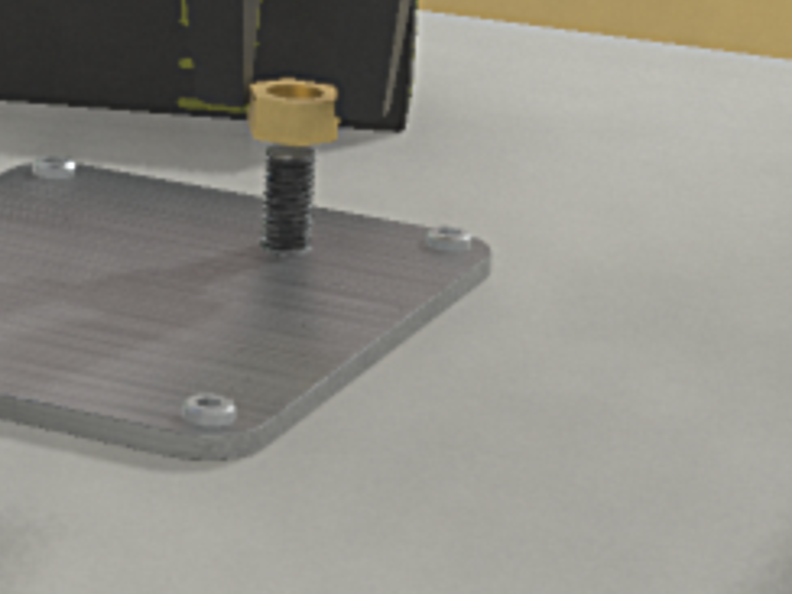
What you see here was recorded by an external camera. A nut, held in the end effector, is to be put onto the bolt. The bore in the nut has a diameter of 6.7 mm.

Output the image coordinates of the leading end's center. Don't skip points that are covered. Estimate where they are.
(292, 134)
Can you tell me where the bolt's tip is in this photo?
(291, 150)
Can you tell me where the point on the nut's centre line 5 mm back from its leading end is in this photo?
(294, 92)
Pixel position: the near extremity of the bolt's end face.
(290, 157)
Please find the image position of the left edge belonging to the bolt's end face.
(265, 148)
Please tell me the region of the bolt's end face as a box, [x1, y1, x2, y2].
[266, 143, 316, 157]
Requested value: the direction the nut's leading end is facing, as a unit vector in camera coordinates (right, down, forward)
[-0.03, 0.97, 0.22]
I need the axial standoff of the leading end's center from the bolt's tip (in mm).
1.8 mm
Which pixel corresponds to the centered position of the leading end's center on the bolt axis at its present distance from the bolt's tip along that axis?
(292, 135)
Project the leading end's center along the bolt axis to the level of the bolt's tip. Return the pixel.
(291, 149)
